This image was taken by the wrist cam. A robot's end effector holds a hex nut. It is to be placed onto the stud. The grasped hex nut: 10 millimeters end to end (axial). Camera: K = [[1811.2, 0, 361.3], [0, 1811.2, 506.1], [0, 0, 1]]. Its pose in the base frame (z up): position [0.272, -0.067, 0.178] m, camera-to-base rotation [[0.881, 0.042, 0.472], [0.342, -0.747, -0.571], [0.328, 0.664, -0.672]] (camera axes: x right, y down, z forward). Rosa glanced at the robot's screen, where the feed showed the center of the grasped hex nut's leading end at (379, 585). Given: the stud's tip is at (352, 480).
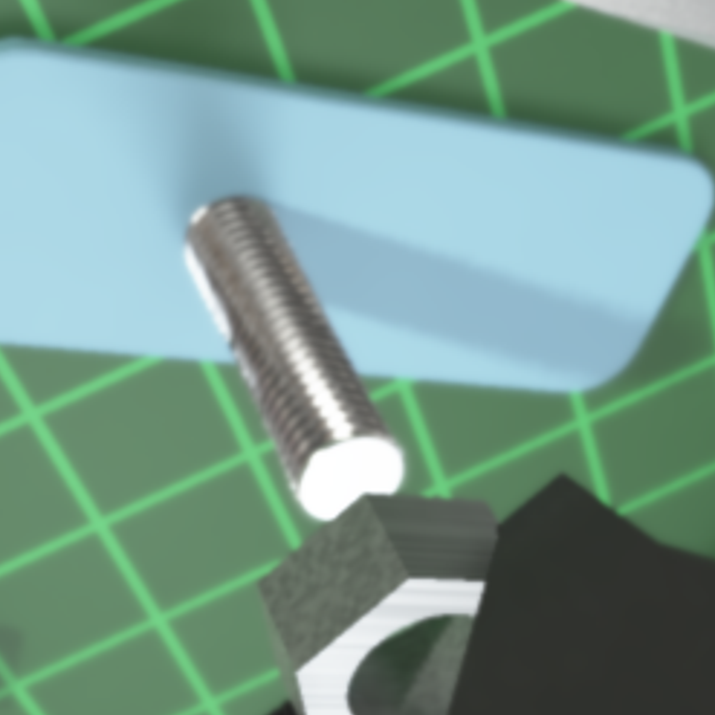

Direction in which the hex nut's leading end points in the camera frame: [-0.34, -0.64, 0.69]
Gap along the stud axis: 36 mm
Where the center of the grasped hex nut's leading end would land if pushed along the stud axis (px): (250, 318)
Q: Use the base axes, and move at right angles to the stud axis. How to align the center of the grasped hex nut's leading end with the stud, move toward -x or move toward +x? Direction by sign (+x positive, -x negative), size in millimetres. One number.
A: 18
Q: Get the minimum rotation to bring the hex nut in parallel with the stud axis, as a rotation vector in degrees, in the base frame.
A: [2, 0, 0]
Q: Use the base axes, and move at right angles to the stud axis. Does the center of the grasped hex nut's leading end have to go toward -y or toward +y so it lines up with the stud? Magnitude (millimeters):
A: -y, 19 mm
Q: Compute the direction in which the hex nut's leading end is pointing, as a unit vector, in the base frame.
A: [0.00, -0.03, -1.00]
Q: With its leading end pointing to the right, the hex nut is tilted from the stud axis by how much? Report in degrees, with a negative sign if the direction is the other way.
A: -1
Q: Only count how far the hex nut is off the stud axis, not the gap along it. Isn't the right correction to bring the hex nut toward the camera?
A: No
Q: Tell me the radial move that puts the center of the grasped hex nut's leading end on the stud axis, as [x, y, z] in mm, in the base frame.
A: [18.0, -18.9, 0.0]
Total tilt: 2°
